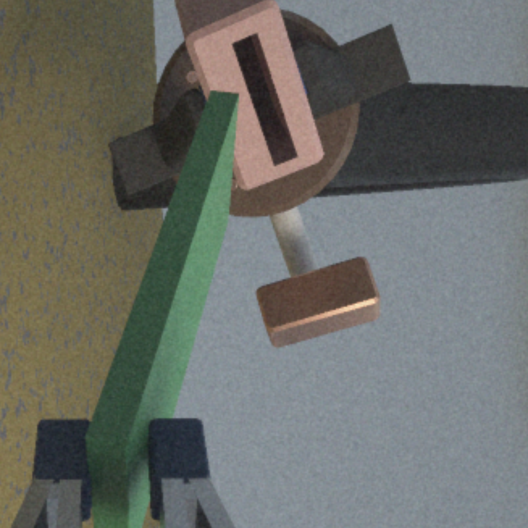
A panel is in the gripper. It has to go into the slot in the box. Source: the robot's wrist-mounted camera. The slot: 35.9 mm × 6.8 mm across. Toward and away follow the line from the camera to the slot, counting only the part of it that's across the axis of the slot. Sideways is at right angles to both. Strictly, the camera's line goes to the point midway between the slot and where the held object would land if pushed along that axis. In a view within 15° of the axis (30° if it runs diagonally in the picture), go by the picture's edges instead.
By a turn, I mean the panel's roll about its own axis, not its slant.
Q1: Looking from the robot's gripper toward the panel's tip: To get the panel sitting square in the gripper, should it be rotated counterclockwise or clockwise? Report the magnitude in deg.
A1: Clockwise, 2.0°
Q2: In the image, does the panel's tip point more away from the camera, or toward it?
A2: Away
